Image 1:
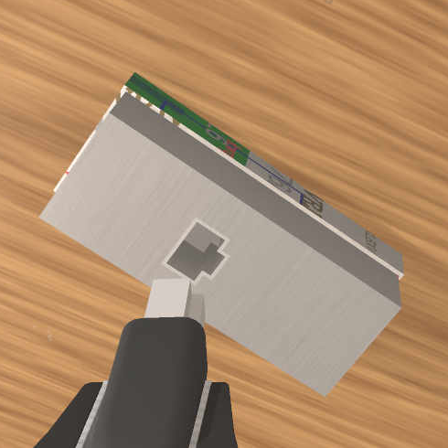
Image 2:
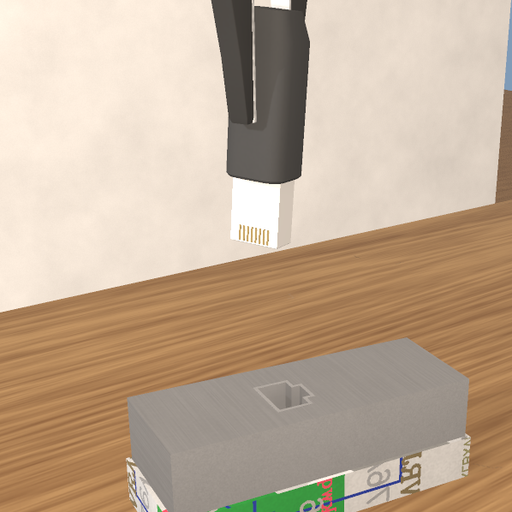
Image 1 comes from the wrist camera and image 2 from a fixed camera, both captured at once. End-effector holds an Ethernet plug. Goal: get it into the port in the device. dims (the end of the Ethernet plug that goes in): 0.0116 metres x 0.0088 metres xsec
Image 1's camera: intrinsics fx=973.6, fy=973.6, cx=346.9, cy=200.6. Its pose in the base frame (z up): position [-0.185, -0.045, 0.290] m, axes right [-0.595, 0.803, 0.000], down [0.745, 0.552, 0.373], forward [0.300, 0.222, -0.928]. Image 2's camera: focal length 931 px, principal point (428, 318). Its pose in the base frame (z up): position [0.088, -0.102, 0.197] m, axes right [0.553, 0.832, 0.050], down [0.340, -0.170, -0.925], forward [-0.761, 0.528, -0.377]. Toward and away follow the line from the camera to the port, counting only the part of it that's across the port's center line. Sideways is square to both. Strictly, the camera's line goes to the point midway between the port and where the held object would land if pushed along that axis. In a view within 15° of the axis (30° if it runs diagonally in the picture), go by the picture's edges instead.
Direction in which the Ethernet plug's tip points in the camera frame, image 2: [-0.11, 0.94, 0.33]

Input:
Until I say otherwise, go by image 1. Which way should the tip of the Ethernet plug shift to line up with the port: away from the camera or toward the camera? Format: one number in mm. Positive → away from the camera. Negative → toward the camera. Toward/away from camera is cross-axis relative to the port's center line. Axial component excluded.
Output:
+6.4
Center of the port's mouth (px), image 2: (282, 395)

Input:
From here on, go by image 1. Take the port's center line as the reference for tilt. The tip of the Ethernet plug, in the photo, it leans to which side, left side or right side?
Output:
left

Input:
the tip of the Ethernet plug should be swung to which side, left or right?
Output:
right

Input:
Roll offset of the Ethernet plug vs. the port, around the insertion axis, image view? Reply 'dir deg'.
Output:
ccw 36.5
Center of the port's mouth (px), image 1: (195, 251)
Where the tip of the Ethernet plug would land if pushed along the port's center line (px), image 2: (263, 387)
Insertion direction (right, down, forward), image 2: [-0.05, 0.93, 0.38]
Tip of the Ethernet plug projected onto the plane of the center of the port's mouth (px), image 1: (202, 226)

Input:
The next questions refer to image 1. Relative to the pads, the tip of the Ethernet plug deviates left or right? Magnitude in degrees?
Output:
Left, 3.5 deg
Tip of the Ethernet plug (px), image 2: (260, 241)
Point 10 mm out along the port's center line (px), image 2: (282, 357)
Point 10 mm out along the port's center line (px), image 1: (188, 271)
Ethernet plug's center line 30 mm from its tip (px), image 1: (155, 404)
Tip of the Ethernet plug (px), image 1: (174, 305)

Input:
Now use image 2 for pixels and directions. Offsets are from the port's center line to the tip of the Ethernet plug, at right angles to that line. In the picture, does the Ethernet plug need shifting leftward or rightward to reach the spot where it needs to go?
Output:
It needs shifting rightward.

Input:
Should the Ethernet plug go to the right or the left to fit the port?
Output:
It should go to the right.
